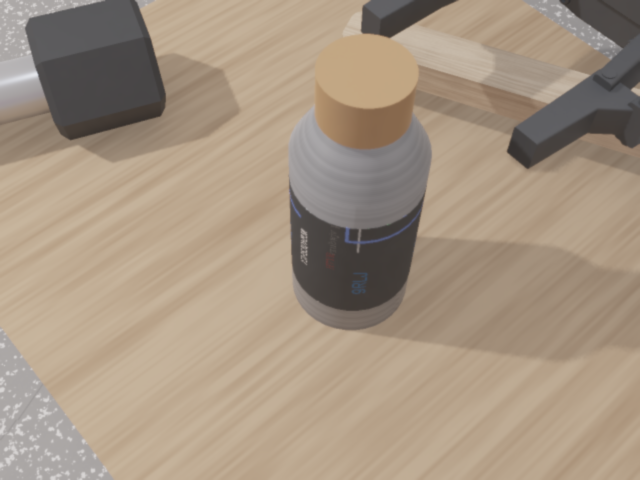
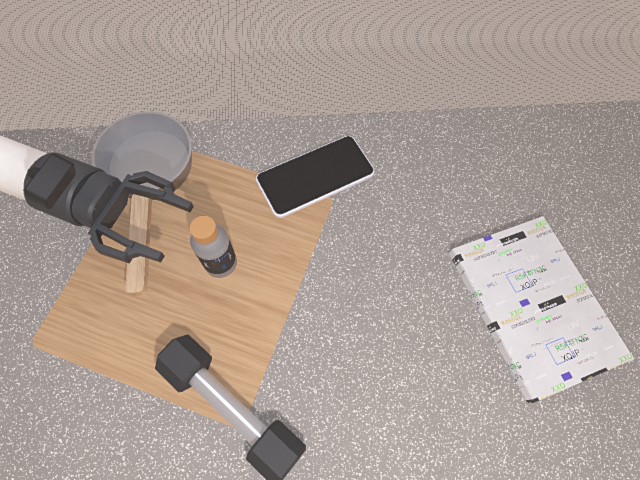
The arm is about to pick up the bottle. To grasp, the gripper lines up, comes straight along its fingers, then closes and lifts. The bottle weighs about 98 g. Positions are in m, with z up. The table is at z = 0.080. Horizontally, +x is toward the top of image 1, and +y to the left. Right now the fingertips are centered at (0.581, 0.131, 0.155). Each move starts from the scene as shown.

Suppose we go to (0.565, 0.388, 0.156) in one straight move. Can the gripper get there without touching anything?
No

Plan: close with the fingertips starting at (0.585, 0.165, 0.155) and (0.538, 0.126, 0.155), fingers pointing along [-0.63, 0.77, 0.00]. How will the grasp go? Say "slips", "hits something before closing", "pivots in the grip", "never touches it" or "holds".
slips

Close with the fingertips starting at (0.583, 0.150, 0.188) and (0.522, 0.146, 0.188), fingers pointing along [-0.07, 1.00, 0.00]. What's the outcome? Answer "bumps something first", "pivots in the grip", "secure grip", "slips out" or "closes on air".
slips out

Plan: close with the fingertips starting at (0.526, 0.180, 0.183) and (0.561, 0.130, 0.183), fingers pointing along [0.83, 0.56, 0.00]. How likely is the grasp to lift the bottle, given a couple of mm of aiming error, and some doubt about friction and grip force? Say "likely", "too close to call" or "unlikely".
too close to call
